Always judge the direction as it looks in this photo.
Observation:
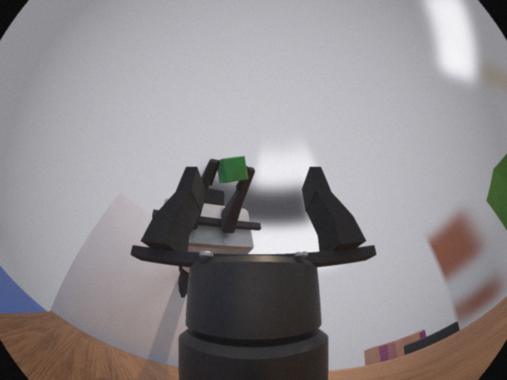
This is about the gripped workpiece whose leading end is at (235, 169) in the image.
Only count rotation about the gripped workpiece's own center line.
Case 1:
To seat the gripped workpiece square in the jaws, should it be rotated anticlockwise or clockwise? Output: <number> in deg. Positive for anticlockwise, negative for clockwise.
-20
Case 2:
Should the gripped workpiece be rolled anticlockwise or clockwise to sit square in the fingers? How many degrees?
20 degrees clockwise
